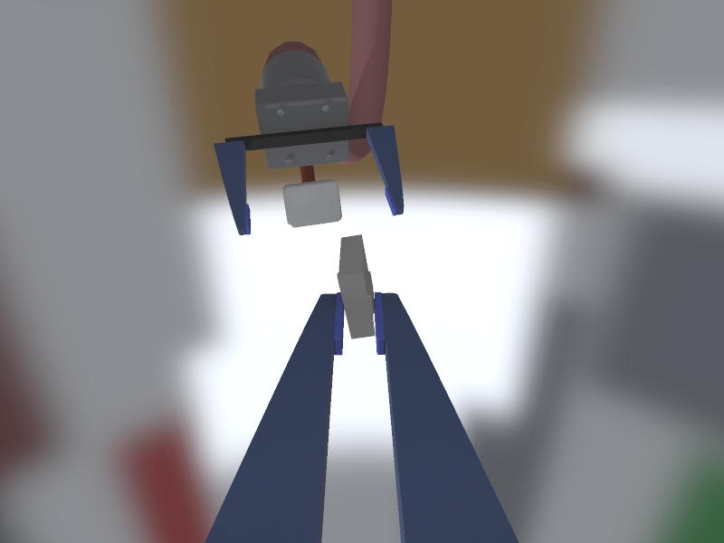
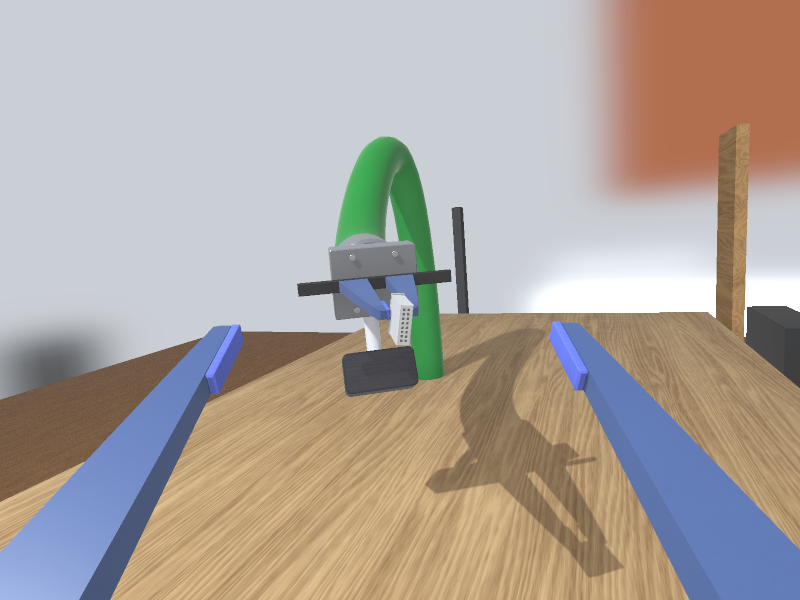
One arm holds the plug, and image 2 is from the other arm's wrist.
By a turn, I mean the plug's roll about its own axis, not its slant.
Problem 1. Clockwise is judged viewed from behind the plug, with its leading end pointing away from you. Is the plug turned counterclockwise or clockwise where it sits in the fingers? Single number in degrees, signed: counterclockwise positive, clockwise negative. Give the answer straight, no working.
9

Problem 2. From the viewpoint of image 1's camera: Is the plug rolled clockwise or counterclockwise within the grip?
Counterclockwise

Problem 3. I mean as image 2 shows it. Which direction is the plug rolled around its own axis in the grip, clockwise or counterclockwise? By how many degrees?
Clockwise, 9 degrees

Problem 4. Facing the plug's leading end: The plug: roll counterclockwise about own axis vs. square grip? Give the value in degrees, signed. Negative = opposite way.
-9
